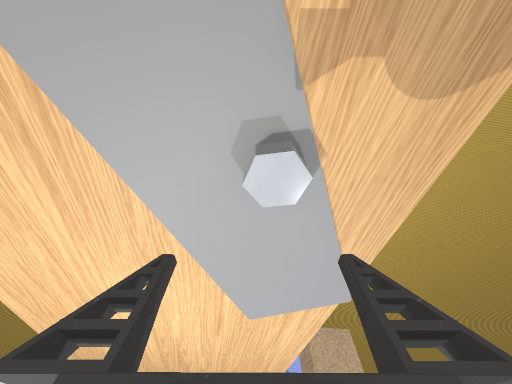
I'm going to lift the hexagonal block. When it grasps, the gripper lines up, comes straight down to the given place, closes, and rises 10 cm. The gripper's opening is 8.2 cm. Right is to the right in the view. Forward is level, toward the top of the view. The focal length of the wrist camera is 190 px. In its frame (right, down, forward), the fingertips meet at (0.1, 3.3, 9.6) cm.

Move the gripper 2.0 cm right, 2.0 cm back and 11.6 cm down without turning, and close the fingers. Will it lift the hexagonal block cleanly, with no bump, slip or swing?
Yes.

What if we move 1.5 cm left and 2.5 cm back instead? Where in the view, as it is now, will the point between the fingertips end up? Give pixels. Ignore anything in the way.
(230, 286)

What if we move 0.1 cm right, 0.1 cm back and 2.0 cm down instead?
(259, 230)

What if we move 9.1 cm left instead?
(76, 257)

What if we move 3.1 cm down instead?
(257, 217)
